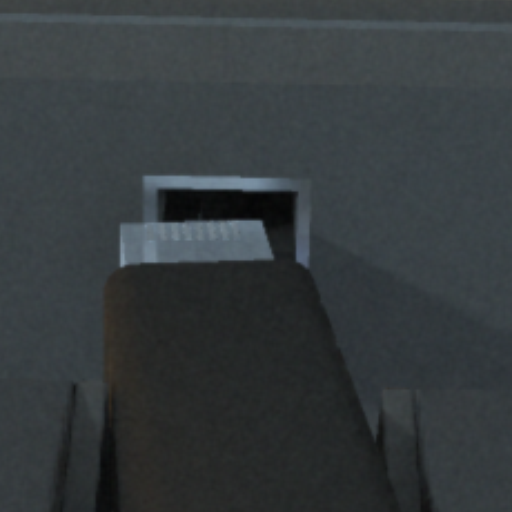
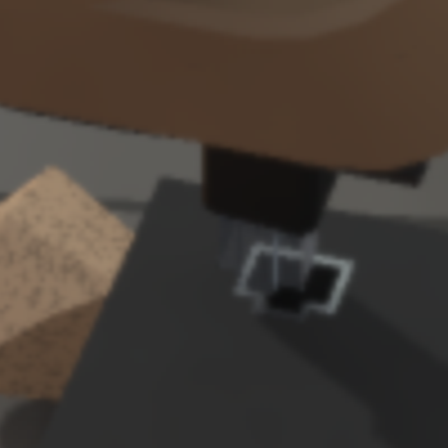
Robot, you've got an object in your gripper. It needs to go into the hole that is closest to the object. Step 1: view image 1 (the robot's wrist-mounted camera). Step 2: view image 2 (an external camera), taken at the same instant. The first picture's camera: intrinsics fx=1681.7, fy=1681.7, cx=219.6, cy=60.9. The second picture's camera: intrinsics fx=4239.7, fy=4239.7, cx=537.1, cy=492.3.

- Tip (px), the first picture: [190, 257]
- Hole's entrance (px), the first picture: [226, 227]
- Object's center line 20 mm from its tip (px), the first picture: [214, 370]
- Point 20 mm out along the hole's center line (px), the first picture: [221, 332]
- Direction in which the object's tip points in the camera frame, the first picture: [-0.10, -0.29, 0.95]
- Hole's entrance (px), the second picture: [293, 278]
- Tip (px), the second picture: [267, 261]
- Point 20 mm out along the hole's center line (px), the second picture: [278, 180]
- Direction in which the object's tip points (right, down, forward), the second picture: [-0.07, 0.57, 0.82]
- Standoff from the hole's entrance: 0.4 cm
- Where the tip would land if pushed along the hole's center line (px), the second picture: [270, 280]
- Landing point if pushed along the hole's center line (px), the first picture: [192, 238]
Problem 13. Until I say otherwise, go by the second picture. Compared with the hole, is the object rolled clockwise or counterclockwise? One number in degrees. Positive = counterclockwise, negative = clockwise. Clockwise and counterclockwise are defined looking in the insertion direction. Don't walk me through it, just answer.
0.0
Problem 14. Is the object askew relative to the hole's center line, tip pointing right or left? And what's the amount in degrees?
6.7° left
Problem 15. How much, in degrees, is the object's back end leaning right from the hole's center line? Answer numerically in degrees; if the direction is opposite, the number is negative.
6.7
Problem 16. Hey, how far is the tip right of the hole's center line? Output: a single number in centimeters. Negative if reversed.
-0.3
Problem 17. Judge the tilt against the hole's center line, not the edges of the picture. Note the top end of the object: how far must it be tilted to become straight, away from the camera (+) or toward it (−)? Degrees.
3.0°
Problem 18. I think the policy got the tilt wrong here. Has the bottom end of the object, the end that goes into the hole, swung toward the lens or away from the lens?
away
